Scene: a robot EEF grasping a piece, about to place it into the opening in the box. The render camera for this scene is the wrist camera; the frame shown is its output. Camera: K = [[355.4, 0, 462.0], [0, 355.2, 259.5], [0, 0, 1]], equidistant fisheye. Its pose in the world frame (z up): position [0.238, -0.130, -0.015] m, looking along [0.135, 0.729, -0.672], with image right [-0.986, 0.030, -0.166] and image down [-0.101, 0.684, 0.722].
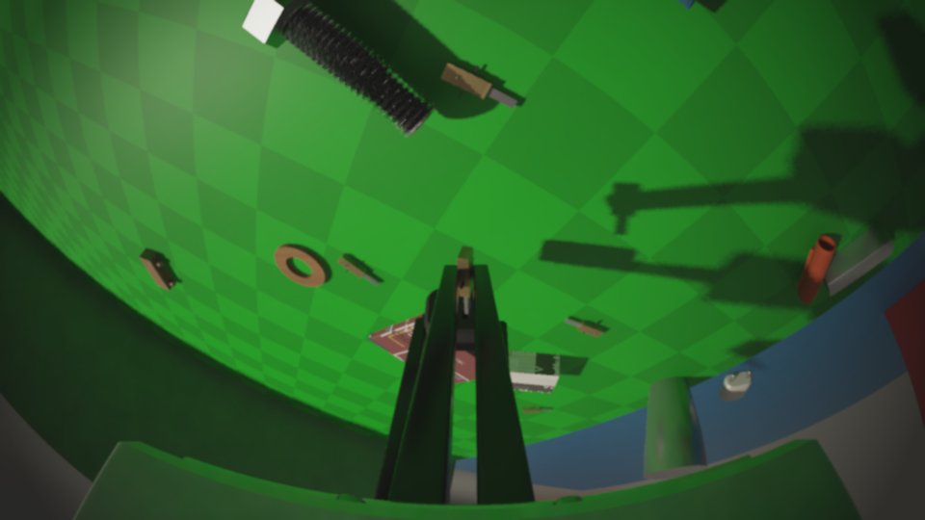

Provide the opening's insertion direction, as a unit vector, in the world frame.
[0.00, 1.00, -0.02]
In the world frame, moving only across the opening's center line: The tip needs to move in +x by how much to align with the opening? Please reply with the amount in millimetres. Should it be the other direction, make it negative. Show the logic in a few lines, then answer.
Move right ≈ -1.4 mm, along [-0.98, 0.00, -0.19]
Move away from the camera ≈ 4.1 mm, along [0.19, -0.02, -0.98]
x: -1.4 × -0.98 + 4.1 × 0.19 = 2.2 mm
Answer: 2.2
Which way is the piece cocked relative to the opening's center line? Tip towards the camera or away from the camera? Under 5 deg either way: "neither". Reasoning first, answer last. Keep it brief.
If it were straight, the piece would be seen about 34° from end-on
It's seen about 41° from end-on
Its tail end leans 41 - 34 = 7° away from the camera, so its tip points towards the camera
Answer: Towards
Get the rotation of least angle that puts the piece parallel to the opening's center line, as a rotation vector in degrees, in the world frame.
[-7, 0, -1]
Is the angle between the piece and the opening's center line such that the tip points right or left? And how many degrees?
0 deg
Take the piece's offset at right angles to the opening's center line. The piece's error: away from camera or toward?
Toward the camera.
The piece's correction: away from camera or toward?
Away from the camera.
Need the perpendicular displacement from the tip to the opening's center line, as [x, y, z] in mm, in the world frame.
[2.1, -0.1, -3.7]
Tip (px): (467, 310)
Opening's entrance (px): (464, 314)
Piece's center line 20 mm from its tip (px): (466, 278)
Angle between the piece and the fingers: 76 deg
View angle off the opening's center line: 34 deg
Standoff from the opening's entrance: 9.1 mm
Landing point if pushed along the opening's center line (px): (468, 321)
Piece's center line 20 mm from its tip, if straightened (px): (466, 283)
